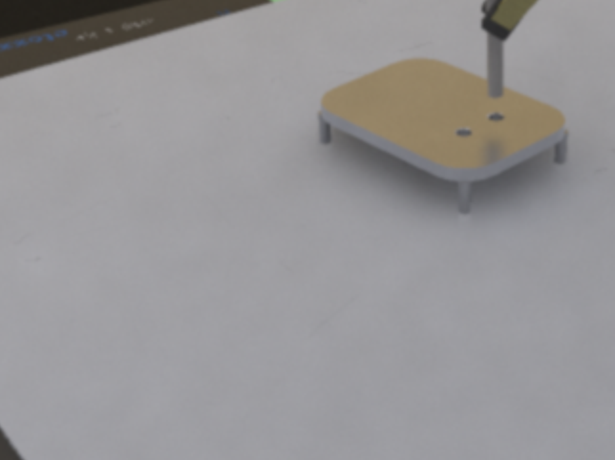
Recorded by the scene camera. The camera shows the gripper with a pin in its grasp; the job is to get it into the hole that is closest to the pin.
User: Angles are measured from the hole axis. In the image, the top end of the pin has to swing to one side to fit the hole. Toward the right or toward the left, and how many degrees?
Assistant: Toward the right, 2°

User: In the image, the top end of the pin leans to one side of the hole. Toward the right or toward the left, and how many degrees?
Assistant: Toward the left, 2°

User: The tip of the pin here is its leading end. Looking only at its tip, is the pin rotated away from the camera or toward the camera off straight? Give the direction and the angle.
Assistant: Away from the camera, 4°
